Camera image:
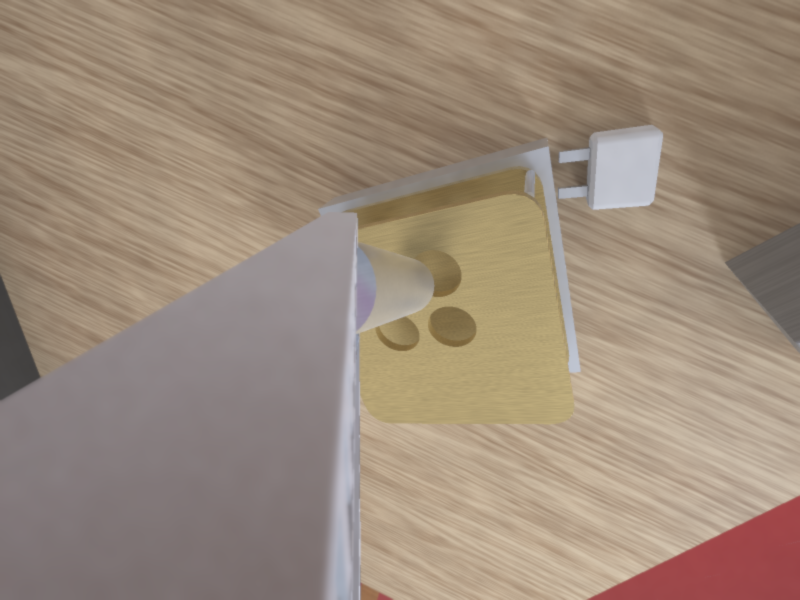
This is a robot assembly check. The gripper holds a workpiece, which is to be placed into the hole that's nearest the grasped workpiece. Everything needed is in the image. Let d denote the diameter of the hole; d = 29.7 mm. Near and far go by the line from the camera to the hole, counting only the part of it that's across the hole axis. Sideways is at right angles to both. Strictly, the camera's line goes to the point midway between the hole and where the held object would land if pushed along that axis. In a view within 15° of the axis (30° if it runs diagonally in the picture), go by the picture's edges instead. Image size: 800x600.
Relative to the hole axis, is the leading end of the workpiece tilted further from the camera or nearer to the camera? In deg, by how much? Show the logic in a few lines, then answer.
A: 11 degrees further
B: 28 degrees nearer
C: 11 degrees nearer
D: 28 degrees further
Leading end at (406,286)
50 mm back along its center line: (379,286)
If it were straight, that would be at (374,343)
The difference has a component of 42.8 px nearer to the camera
At about 1.85 px/mm, that's 42.8 / 1.85 = 23.1 mm
Its rear end leans asin(23.1 / 50) = 28° that way, so its leading end points further from the camera
Answer: D
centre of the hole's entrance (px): (435,274)
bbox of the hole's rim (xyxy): [409, 250, 461, 297]
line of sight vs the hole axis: 31 degrees
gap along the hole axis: 17.9 mm
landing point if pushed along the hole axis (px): (415,270)
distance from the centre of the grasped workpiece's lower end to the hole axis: 11.6 mm
